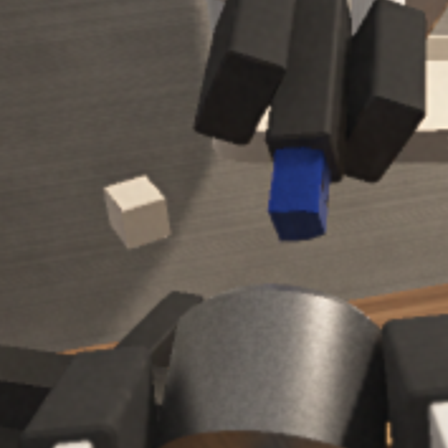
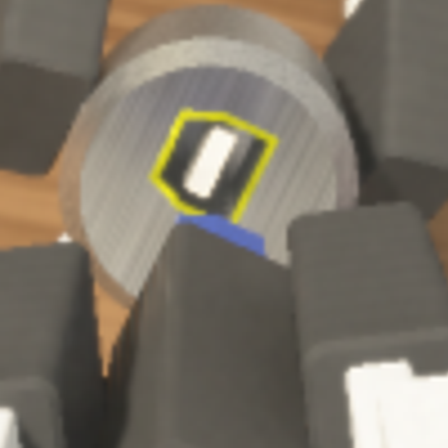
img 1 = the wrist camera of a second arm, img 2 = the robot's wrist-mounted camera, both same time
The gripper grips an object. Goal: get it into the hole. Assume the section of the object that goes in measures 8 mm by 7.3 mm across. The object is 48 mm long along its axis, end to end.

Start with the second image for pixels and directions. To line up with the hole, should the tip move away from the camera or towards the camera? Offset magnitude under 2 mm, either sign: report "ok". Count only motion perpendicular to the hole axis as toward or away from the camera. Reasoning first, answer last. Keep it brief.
The second image: tip at (204, 260), hole at (210, 165)
The first image: tip at (297, 226), hole at (288, 322)
Let g be the gap along the axis, d the offset away from the second image's camera, and s the offset to the right in the second image
s ≈ -0.2 mm
In the second image it looks 7.8 mm out along the axis: 0.27 g + 0.96 d = 7.8
In the first image it looks 13.7 mm out along the axis: 0.88 g - 0.47 d + 0.06 s = 13.7
Solving: g = 17.3 mm, d = 3.3 mm
So: towards
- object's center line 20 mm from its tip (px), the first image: (308, 123)
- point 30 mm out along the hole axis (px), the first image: (308, 146)
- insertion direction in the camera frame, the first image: [-0.07, 0.73, -0.67]
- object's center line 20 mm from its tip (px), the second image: (201, 356)
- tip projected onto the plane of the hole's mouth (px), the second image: (207, 198)
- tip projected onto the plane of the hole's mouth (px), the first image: (285, 333)
